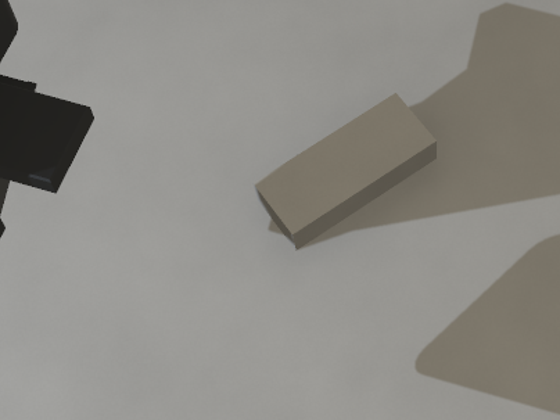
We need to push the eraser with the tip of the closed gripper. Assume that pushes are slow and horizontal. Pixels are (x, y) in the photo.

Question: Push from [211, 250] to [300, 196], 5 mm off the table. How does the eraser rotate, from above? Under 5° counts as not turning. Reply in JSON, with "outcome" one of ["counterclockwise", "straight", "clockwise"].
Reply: {"outcome": "straight"}
